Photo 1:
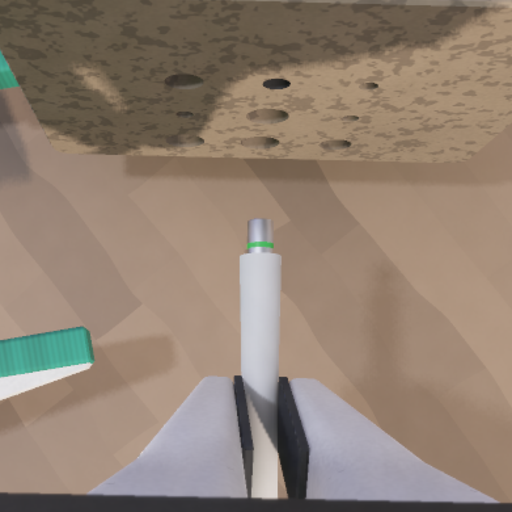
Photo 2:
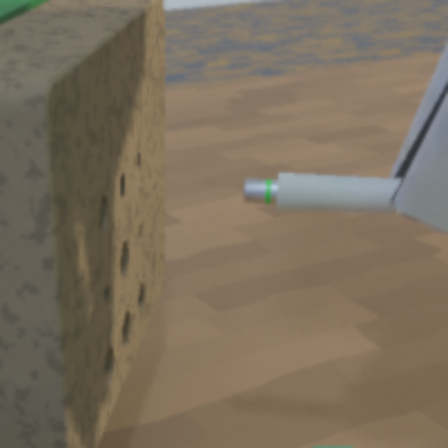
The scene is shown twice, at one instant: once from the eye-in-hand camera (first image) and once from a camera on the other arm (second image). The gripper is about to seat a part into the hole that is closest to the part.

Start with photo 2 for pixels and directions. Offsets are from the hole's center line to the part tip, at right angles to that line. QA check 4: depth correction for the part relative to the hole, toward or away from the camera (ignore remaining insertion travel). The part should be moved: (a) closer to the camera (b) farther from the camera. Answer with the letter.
b
